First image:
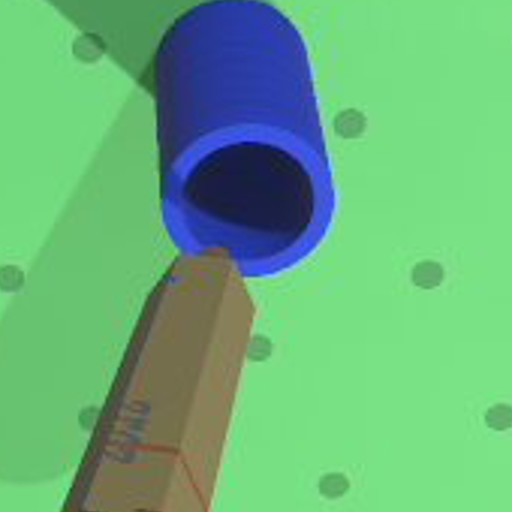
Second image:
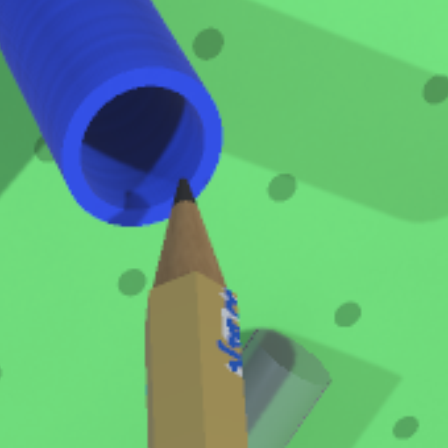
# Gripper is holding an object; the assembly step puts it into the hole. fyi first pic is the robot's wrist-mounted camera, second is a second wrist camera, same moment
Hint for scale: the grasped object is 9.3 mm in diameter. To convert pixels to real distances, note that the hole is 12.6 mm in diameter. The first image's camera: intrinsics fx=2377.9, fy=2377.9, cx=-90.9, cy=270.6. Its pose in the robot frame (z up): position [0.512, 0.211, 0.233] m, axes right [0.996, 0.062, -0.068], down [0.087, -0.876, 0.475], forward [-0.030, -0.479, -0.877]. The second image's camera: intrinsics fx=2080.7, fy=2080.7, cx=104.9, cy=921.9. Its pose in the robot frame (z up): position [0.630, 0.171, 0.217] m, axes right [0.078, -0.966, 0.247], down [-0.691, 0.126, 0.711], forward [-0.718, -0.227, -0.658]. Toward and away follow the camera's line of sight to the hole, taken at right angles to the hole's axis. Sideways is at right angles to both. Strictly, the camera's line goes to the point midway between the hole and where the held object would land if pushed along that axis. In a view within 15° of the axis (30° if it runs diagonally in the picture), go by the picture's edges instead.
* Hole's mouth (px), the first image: (247, 202)
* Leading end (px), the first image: (218, 246)
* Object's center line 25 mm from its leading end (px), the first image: (196, 317)
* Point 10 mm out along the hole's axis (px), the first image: (253, 251)
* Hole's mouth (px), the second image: (142, 149)
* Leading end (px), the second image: (183, 182)
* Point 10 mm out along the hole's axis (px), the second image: (170, 198)
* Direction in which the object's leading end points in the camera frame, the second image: [-0.01, -0.82, 0.58]
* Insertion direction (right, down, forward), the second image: [-0.25, -0.71, 0.66]
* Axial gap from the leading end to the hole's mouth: 0.0024 m
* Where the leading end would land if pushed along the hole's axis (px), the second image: (176, 170)
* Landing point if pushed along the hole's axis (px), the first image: (217, 234)
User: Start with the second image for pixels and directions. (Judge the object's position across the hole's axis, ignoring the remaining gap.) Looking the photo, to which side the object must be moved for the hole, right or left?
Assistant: Left
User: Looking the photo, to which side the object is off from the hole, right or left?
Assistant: Right
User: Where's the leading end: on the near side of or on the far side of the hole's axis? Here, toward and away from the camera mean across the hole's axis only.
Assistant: Far side
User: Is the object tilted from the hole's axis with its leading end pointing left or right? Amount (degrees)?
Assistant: 16° right
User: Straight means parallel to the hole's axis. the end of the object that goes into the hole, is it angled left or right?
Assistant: right
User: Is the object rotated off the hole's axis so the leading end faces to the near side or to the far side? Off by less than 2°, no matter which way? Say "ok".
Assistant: ok
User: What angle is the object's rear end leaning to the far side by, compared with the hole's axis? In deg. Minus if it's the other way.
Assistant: 0
